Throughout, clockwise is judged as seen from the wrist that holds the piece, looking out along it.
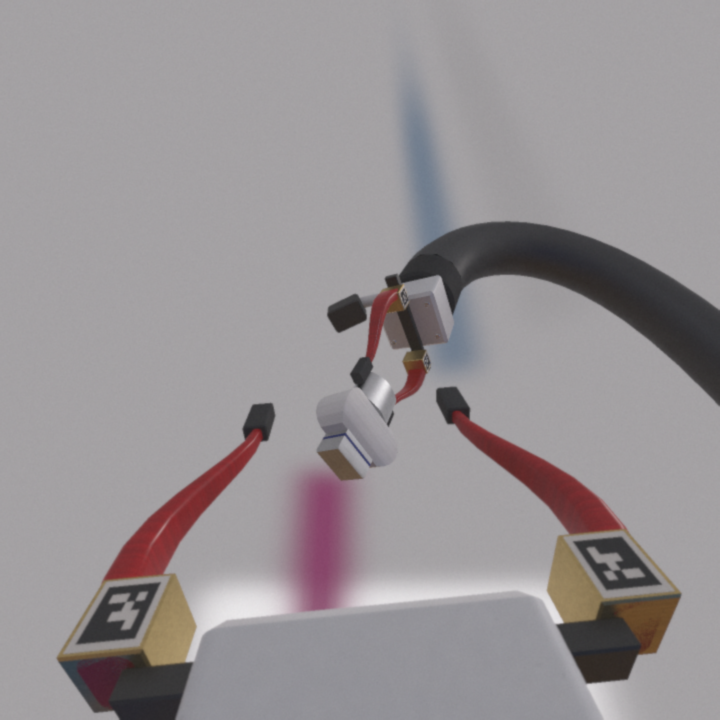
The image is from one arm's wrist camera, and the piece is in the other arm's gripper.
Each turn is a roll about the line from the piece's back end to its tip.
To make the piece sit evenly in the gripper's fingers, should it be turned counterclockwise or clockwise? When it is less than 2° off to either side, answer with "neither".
counterclockwise
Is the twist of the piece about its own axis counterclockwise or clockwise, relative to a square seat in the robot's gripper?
clockwise
